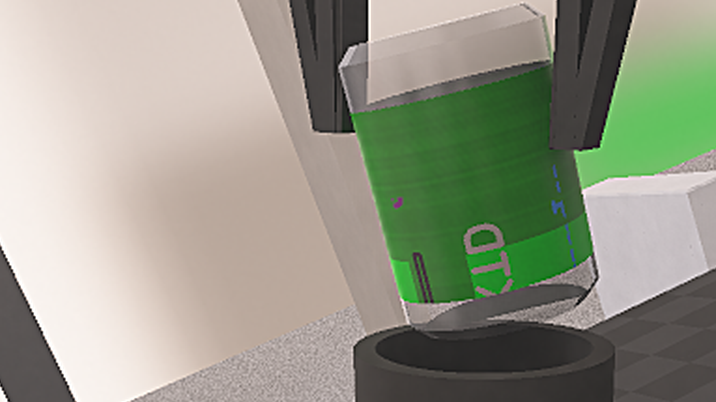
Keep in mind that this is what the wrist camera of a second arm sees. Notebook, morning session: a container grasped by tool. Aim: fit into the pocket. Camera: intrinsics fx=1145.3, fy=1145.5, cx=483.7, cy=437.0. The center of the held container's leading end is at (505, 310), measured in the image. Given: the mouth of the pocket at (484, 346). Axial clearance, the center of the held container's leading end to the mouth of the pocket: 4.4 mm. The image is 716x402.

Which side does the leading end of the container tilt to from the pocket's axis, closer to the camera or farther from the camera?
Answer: Farther
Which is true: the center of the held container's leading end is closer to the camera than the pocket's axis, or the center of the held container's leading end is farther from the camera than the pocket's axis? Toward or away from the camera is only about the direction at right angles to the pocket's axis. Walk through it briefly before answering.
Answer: Leading end at (505, 310), pocket at (484, 346)
Gap along the axis ≈ 4.4 mm
Pushed straight in, it lands at (505, 341)
Its miss has a component of 5.2 px farther from the camera
Scale that way ≈ 1.63 px/mm
Offset = 5.2 / 1.63 = 3.2 mm
Answer: Farther
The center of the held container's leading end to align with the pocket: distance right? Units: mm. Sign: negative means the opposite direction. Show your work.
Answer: Leading end at (505, 310), pocket at (484, 346)
Gap along the axis ≈ 4.4 mm
Pushed straight in, it lands at (505, 341)
Its miss has a component of 21.1 px right
Scale that way ≈ 7.19 px/mm
Offset = 21.1 / 7.19 = 2.9 mm
Answer: -2.9
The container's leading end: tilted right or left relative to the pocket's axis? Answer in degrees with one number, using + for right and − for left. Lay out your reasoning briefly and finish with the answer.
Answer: Leading end at (505, 310)
30 mm back along its center line: (453, 91)
If it were straight, that would be at (506, 84)
The difference has a component of 53.1 px left
At about 7.65 px/mm, that's 53.1 / 7.65 = 6.9 mm
Its tail end leans asin(6.9 / 30) = 13° that way, so its leading end points right
Answer: 13
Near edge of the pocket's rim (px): (483, 373)
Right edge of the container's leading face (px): (587, 291)
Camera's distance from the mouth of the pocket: 15.8 cm
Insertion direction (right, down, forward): [0.00, 0.95, 0.30]
